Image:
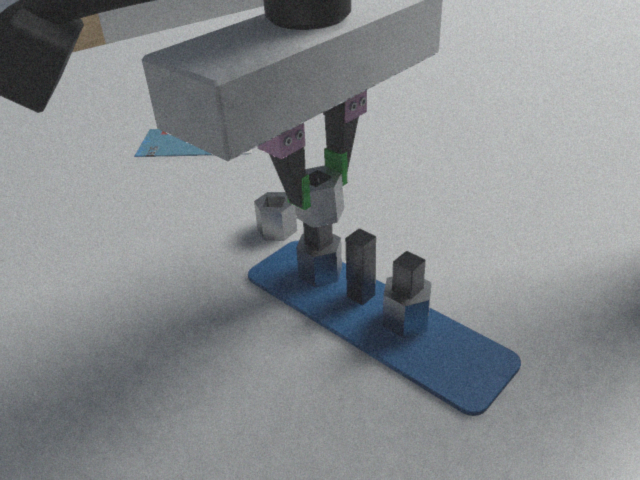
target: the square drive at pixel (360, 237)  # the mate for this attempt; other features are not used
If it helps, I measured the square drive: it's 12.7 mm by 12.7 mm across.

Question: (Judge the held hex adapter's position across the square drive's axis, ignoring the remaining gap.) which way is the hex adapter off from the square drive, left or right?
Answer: left
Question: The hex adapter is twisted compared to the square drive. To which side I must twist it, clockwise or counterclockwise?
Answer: Counterclockwise
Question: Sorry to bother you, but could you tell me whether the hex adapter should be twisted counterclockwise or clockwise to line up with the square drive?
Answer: Counterclockwise
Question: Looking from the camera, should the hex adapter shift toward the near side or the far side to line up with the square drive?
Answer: Near side
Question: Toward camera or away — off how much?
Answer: 19 mm away from the camera.
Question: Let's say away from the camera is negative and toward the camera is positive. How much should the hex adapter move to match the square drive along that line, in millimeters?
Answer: +19 mm
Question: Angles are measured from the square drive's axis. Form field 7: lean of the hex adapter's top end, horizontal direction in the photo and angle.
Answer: Left, 3°
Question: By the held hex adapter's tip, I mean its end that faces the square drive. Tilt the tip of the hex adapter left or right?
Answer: Left
